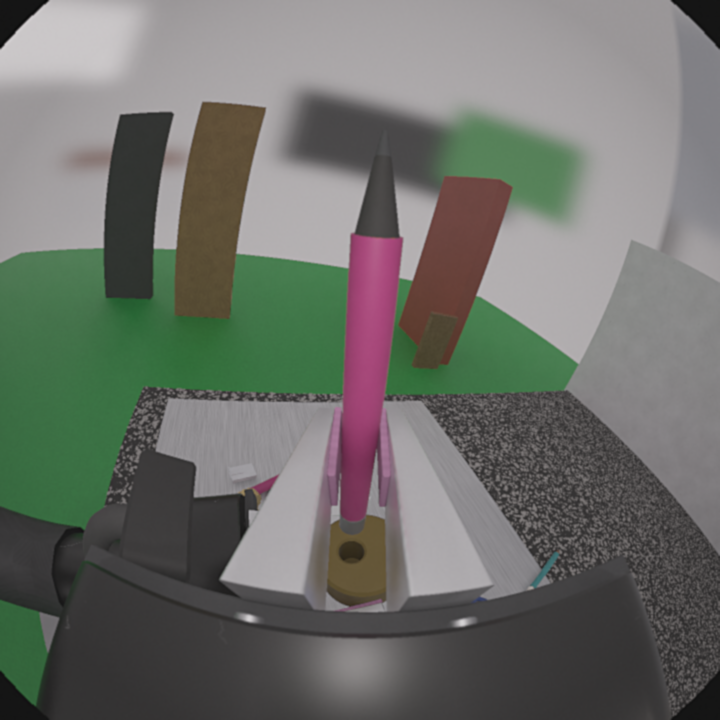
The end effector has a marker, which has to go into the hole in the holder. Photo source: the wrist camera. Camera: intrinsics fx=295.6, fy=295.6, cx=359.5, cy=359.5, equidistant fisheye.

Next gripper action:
Swing the marker's tail end 3 degrees left, pivoting on its leading end. Move the marker 4.2 mm to the near side. Then push it straight in.
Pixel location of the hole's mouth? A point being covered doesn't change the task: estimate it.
[351, 551]
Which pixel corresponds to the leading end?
[351, 524]
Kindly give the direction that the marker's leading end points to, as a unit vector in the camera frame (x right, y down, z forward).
[-0.06, 0.86, 0.51]
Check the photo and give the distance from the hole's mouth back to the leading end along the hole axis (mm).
22.5 mm
